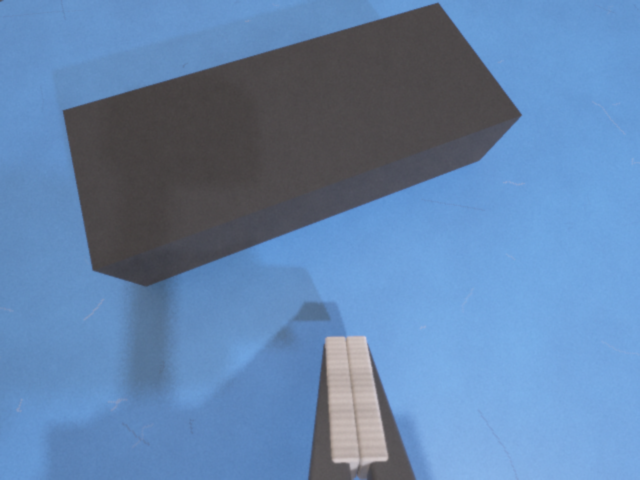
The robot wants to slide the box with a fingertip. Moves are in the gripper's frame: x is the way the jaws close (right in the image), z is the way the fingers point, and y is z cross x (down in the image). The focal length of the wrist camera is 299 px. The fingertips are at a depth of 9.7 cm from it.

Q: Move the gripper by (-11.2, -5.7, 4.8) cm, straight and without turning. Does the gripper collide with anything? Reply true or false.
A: true

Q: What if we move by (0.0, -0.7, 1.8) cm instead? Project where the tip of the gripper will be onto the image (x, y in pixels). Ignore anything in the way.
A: (340, 292)
